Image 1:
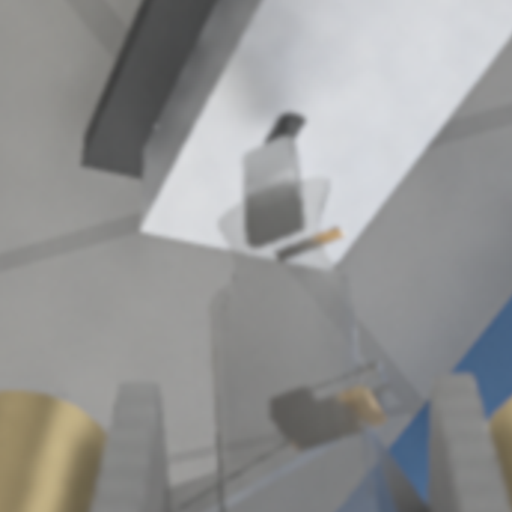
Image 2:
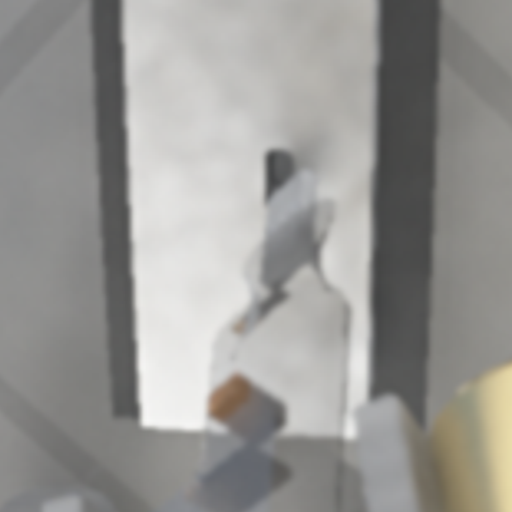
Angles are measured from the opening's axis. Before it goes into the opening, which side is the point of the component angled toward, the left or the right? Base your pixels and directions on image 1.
It's angled toward the left.

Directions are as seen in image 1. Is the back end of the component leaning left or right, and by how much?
Right, 2°

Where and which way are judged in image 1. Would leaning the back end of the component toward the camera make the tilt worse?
Yes

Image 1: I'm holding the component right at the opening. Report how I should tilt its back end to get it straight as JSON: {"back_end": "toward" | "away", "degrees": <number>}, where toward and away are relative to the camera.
{"back_end": "away", "degrees": 13}

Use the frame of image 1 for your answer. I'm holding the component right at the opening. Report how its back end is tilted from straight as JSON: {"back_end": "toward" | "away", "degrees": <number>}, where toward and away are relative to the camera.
{"back_end": "toward", "degrees": 13}

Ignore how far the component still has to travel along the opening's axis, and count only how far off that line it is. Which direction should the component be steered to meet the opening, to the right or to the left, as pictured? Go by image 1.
It should be steered to the right.

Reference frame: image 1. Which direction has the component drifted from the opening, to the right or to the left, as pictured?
It has drifted to the left.

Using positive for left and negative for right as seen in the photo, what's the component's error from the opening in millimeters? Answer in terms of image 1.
+1 mm

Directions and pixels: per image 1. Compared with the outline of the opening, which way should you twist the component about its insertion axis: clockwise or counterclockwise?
Twist it counterclockwise.

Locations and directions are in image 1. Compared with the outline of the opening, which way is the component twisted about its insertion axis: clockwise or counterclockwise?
It's twisted clockwise.

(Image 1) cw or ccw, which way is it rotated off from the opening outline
cw
